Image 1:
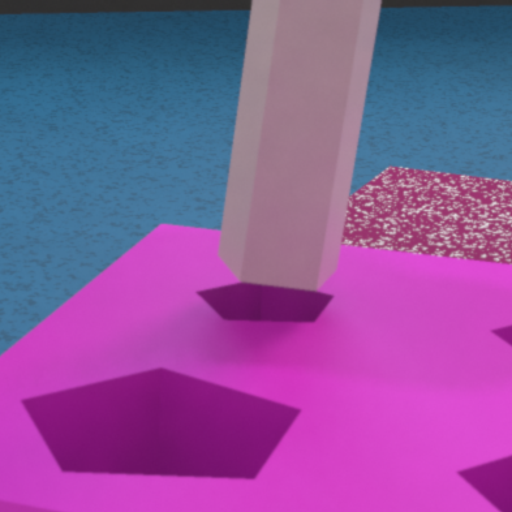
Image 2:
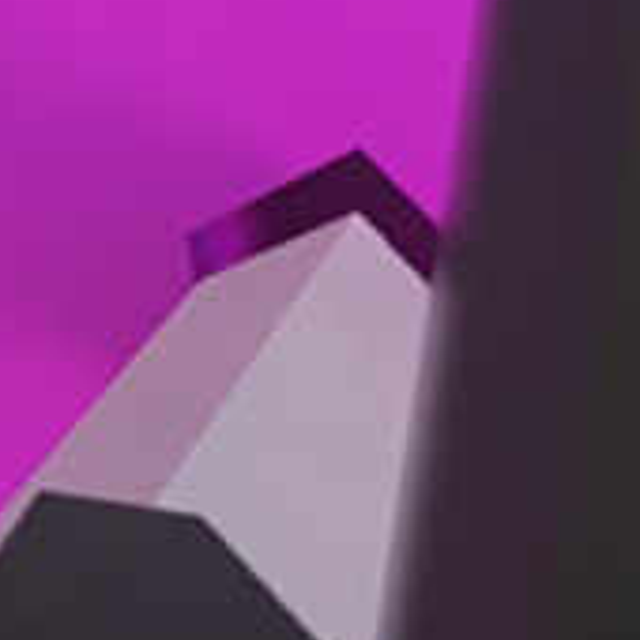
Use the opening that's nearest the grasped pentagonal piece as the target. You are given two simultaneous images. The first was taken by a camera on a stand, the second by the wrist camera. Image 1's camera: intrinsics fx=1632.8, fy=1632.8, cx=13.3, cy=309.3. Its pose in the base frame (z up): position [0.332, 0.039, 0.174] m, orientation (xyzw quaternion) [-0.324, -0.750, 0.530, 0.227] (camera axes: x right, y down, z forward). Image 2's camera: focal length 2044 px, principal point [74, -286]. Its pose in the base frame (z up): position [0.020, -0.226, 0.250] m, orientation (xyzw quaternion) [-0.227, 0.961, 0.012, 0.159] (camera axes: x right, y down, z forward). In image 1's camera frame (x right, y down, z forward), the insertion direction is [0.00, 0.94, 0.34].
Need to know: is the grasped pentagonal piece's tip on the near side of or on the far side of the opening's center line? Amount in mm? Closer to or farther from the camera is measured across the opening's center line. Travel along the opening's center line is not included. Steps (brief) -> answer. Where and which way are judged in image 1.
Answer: Image 1: tip at [277, 268], opening at [265, 301]
Image 2: tip at [335, 362], opening at [338, 319]
Let g be the gap along the axis, d the offset away from image 1's camera, and s the offset to the right in image 1
s ≈ 2.2 mm
In image 1 it looks 7.6 mm out along the axis: 0.94 g + 0.33 d = 7.6
In image 2 it looks 3.2 mm out along the axis: 0.3 g - 0.68 d + 0.67 s = 3.2
Solving: g = 7.8 mm, d = 0.9 mm
=> Far side, 0.9 mm

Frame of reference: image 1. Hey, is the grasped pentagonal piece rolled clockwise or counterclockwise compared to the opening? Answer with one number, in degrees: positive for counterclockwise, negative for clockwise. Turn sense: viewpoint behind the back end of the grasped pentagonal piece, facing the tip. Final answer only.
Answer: -2

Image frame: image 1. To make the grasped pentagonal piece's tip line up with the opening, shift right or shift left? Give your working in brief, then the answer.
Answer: Tip at [277, 268], opening at [265, 301]
Gap along the axis ≈ 7.7 mm
Pushed straight in, it lands at [275, 300]
Its miss has a component of 9.7 px right
Scale that way ≈ 4.36 px/mm
Offset = 9.7 / 4.36 = 2.2 mm
=> Left

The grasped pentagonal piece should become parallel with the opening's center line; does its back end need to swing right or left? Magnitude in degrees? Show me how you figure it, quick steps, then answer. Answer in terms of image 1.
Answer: Tip at [277, 268]
50 mm back along its center line: [309, 55]
If it were straight, that would be at [288, 53]
The difference has a component of 20.7 px right
At about 4.61 px/mm, that's 20.7 / 4.61 = 4.5 mm
Its back end leans asin(4.5 / 50) = 5° that way, so its tip points left
=> Left, 5°
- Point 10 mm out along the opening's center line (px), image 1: [267, 260]
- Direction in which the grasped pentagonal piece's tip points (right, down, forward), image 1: [-0.08, 0.93, 0.37]
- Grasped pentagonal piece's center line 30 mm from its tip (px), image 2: [260, 490]
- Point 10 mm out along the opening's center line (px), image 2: [318, 344]
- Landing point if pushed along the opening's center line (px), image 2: [350, 342]

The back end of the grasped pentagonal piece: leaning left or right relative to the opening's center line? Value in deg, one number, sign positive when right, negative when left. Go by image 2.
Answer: -1

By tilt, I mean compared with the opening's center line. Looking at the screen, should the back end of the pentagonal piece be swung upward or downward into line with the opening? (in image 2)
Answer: upward
